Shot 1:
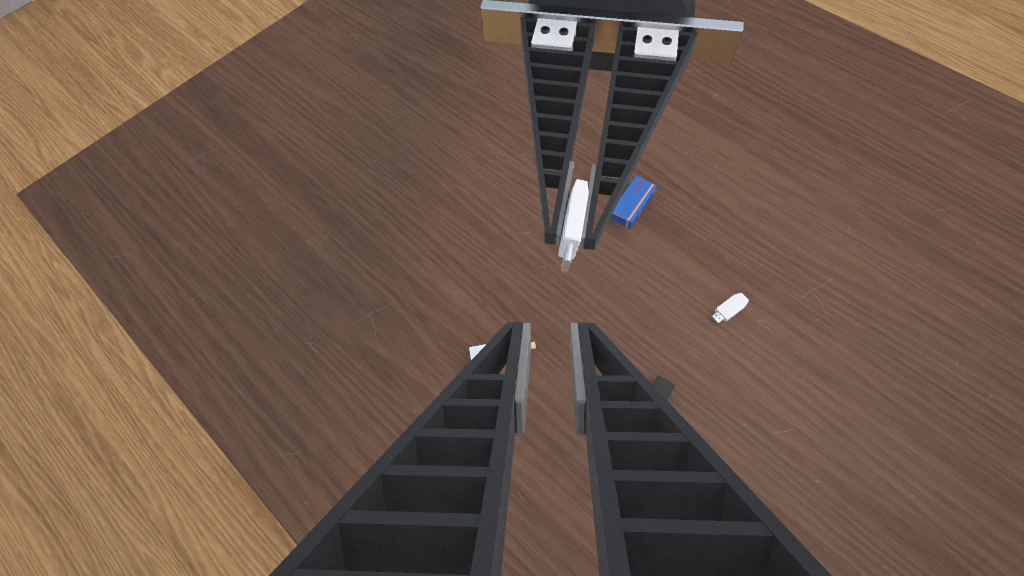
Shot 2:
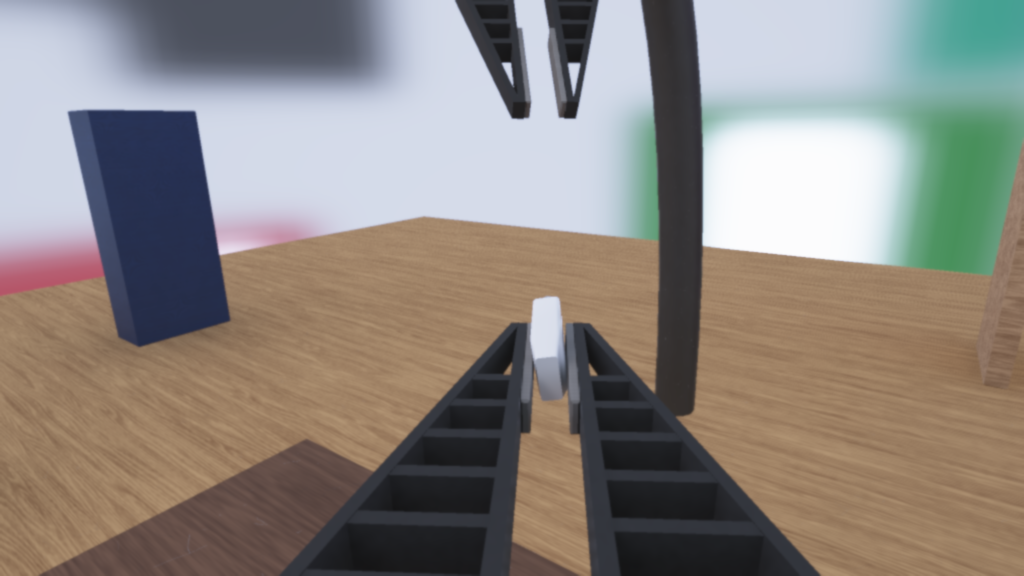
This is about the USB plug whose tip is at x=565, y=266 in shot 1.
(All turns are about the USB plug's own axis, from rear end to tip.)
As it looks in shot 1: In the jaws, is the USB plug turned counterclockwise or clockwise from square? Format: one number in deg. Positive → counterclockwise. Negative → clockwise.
-8

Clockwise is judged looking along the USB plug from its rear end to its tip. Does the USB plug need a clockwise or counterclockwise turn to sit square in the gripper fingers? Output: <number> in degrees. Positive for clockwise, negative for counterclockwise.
8

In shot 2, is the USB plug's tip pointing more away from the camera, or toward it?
away

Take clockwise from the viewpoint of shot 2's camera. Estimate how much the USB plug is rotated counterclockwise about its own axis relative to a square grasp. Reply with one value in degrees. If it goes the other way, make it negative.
8

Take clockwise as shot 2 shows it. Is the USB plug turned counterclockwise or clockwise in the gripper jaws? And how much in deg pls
counterclockwise, 8 degrees
